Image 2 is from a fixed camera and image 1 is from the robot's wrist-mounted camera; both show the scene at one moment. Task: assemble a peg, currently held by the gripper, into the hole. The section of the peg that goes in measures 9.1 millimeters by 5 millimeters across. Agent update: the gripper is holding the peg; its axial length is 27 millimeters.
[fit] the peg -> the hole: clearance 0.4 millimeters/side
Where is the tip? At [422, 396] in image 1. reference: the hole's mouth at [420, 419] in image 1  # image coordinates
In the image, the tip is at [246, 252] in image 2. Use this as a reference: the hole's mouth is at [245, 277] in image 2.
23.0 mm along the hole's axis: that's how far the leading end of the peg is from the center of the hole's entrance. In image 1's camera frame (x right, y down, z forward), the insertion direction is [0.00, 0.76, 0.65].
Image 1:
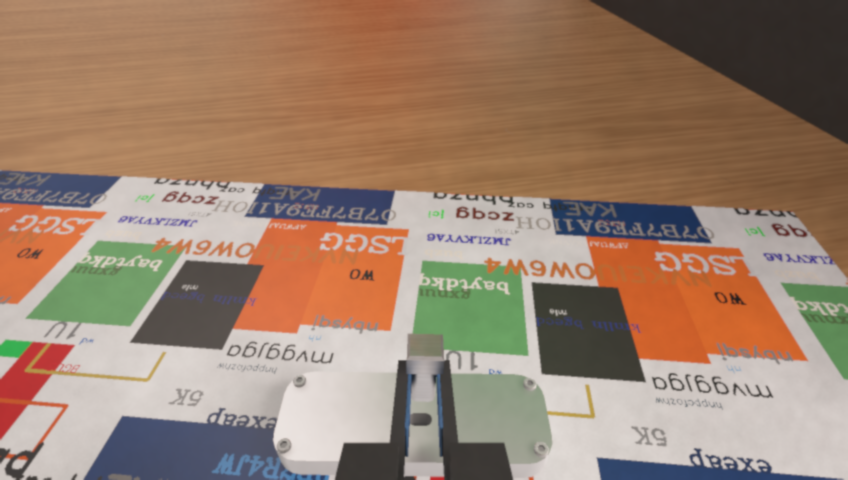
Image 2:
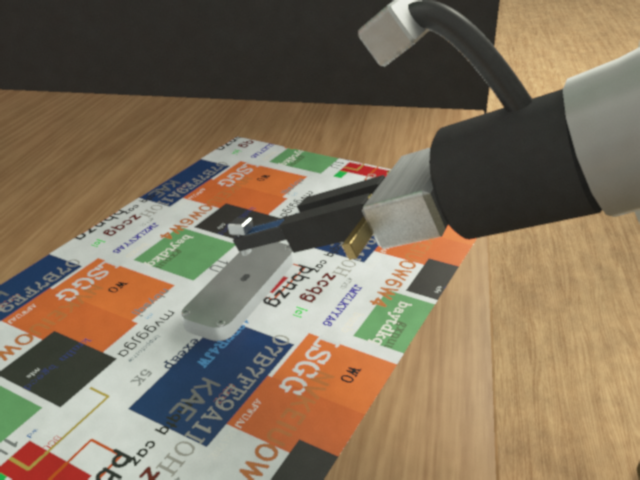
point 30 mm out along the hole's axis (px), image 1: [419, 377]
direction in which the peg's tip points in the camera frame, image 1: [-0.04, 0.84, 0.53]
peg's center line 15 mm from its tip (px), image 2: [242, 235]
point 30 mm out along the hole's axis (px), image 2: [241, 244]
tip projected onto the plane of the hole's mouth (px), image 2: [249, 277]
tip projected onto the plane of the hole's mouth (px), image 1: [422, 427]

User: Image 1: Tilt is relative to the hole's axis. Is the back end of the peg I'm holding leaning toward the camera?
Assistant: No.

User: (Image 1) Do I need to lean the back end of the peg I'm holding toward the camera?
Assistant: Yes.

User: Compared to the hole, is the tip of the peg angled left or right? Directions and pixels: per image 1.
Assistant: Left.

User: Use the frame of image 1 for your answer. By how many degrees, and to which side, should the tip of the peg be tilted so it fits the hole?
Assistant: 2.3° to the right

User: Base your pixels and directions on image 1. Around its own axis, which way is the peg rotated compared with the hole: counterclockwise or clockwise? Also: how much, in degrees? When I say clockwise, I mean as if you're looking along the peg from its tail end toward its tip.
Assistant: 0.9° counterclockwise

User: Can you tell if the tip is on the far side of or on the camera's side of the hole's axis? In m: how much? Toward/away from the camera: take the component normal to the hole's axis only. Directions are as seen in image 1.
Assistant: 0.003 m to the camera's side

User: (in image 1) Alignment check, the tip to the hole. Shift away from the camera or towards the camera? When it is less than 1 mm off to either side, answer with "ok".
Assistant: away

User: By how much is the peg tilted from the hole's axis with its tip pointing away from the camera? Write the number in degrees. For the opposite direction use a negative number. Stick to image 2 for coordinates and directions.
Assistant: -6.3
